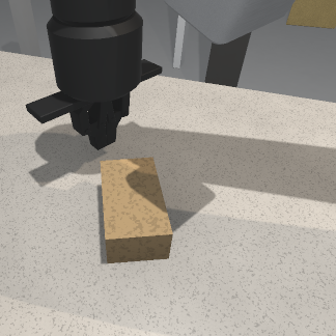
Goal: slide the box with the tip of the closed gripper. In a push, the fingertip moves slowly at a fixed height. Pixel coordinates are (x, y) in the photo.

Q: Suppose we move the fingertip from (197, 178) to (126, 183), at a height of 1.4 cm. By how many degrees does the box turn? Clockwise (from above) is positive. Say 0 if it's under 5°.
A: -38
